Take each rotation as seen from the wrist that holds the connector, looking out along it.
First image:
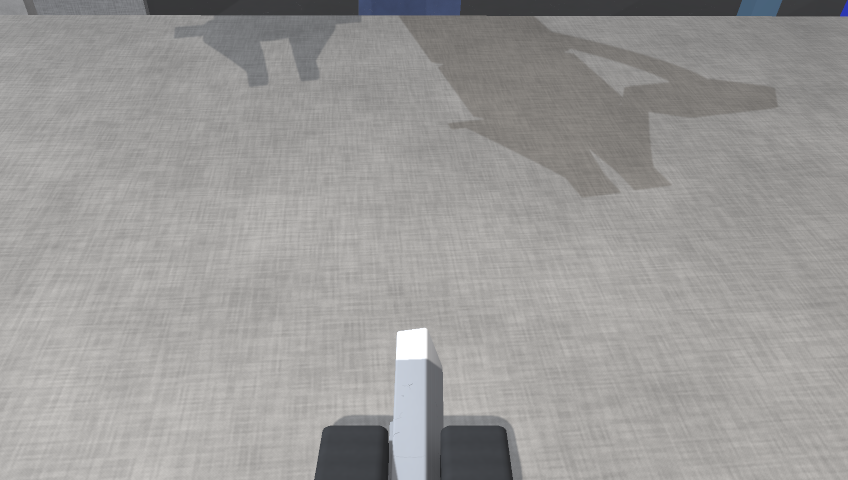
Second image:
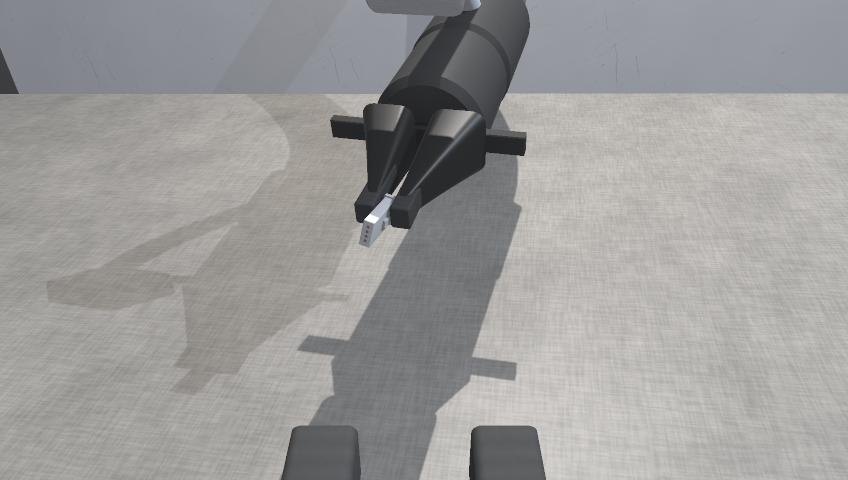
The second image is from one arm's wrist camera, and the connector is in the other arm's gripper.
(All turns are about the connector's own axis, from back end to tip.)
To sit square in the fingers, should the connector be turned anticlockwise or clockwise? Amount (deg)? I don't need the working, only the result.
Clockwise, 13 degrees

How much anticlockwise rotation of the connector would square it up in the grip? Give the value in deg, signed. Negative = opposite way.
-13

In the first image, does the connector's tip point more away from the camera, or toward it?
Away
